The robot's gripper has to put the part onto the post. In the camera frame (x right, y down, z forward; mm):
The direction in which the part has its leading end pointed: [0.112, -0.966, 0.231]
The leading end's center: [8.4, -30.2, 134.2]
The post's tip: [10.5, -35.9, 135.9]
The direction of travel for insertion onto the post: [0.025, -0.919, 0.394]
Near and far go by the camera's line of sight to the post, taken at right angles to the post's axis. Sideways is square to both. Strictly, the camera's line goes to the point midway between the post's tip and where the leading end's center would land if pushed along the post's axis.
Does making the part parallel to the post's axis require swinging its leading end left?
yes

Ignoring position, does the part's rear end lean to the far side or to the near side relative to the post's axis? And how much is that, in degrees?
far side, 9°

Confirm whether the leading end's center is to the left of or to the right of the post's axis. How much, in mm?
left, 2.0 mm
